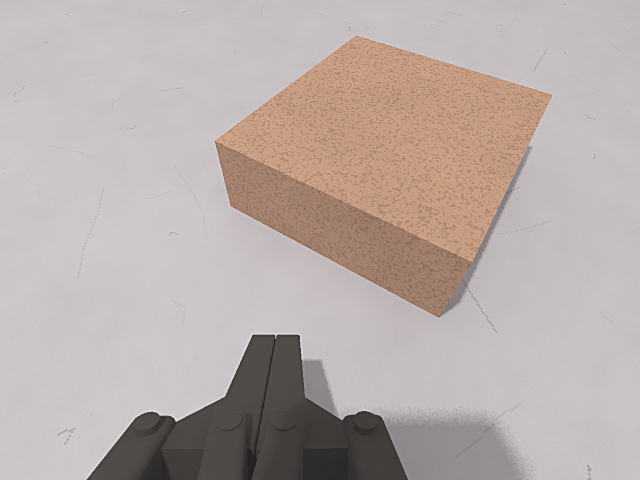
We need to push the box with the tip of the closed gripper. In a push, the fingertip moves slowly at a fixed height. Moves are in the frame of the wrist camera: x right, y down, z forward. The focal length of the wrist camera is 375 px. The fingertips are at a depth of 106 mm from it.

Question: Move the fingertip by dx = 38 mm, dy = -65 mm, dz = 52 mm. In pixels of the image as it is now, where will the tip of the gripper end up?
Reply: (380, 161)

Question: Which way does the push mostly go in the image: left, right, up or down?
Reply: up

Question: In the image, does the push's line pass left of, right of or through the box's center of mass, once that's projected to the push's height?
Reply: Through it

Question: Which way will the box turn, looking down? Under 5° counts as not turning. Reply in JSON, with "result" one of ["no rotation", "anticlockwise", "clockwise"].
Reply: {"result": "no rotation"}
